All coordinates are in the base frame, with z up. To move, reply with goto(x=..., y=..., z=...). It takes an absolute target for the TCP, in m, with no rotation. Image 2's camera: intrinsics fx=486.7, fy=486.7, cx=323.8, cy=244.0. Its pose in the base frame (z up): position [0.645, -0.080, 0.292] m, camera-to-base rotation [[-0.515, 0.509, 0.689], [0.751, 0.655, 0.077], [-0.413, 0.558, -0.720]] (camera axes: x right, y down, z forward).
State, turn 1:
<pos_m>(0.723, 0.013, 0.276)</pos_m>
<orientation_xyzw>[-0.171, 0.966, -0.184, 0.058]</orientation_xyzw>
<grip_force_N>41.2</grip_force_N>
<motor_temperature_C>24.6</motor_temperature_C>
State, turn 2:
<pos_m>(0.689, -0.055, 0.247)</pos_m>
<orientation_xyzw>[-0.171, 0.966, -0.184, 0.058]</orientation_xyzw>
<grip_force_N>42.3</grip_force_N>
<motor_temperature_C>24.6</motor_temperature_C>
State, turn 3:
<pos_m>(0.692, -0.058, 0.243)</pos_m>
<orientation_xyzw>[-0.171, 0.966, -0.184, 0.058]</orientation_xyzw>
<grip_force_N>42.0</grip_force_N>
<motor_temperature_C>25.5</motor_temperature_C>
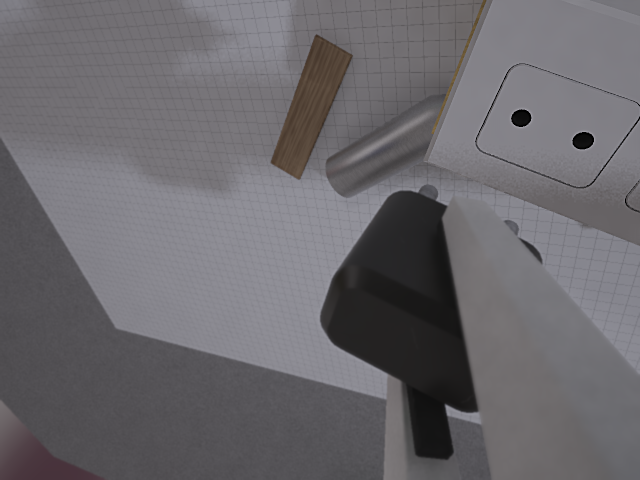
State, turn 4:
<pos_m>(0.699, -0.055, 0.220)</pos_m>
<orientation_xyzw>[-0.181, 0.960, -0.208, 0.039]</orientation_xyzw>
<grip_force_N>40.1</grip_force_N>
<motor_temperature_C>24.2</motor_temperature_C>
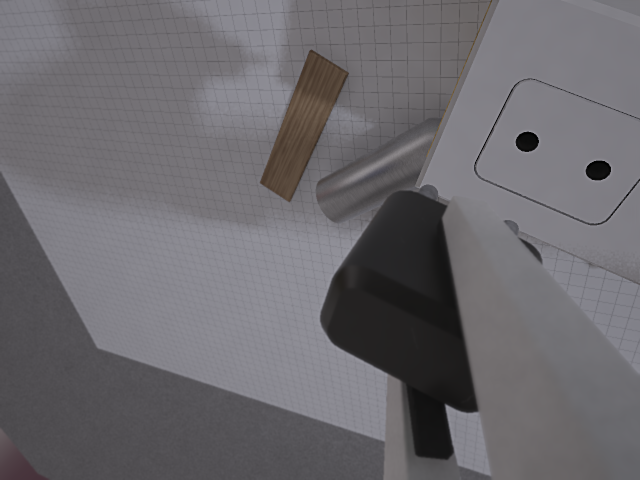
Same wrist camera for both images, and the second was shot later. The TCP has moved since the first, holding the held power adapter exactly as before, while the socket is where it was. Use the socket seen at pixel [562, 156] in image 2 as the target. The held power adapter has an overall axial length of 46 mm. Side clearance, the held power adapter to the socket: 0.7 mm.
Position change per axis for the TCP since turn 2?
(0.010, 0.000, -0.027)
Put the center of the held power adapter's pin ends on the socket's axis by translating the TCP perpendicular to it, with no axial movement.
goto(x=0.688, y=-0.041, z=0.220)
